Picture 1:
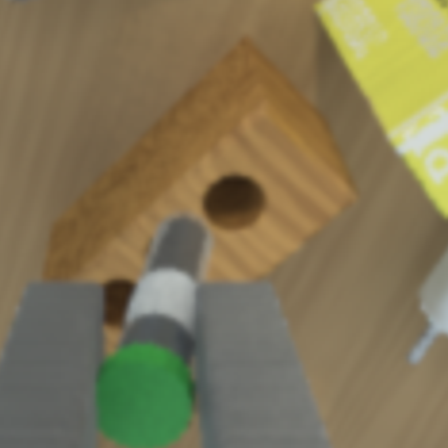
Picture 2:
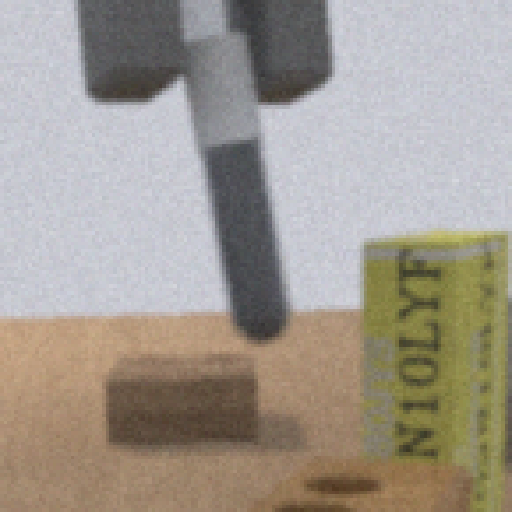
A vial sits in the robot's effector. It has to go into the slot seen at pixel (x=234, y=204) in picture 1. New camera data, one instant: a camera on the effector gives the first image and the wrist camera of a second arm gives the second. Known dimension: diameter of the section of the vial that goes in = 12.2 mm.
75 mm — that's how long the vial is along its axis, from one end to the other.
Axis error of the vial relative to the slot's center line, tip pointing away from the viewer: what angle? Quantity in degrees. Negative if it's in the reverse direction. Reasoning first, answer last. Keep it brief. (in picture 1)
Tip at (185, 231)
50 mm back along its center line: (159, 332)
If it were straight, that would be at (195, 364)
The difference has a component of 33.5 px toward the viewer
At about 4.87 px/mm, that's 33.5 / 4.87 = 6.9 mm
Its back end leans asin(6.9 / 50) = 8° that way, so its tip points away from the viewer
So: 8
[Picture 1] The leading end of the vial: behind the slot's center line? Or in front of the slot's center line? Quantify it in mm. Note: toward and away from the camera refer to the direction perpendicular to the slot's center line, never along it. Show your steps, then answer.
Picture 1: tip at (185, 231), slot at (234, 204)
Picture 2: tip at (266, 344), slot at (343, 484)
Let g be the gap along the axis, d the offset away from picture 1's camera, and s the offset to the right in picture 1
s ≈ -11.7 mm
In picture 1 it looks 3.7 mm out along the axis: 0.44 g + 0.9 d + 0.05 s = 3.7
In picture 2 it looks 26.1 mm out along the axis: 0.97 g - 0.19 d + 0.15 s = 26.1
Solving: g = 27.1 mm, d = -8.5 mm
So: 8.5 mm in front
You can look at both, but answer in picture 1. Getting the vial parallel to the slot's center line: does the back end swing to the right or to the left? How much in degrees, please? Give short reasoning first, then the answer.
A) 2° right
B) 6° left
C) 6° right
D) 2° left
Tip at (185, 231)
50 mm back along its center line: (159, 332)
If it were straight, that would be at (195, 364)
The difference has a component of 30.4 px to the left
At about 5.87 px/mm, that's 30.4 / 5.87 = 5.2 mm
Its back end leans asin(5.2 / 50) = 6° that way, so its tip points to the right
So: C
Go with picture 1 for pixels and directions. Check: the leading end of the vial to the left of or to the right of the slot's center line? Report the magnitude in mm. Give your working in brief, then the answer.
Tip at (185, 231), slot at (234, 204)
Gap along the axis ≈ 27.1 mm
Pushed straight in, it lands at (182, 179)
Its miss has a component of 48.6 px to the left
Scale that way ≈ 4.15 px/mm
Offset = 48.6 / 4.15 = 11.7 mm
So: 11.7 mm left
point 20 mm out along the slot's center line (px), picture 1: (240, 242)
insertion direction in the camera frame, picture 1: [0.00, -0.55, 0.83]
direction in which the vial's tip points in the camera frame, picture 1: [0.12, -0.44, 0.89]
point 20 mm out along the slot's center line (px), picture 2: (343, 381)
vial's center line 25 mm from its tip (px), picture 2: (242, 210)
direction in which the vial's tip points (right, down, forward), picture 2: [0.18, 0.97, 0.17]
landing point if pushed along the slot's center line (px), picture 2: (267, 484)
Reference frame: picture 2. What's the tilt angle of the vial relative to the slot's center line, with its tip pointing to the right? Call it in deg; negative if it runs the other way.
10
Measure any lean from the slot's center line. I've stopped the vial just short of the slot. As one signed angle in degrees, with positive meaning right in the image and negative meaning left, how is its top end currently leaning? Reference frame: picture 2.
-10°
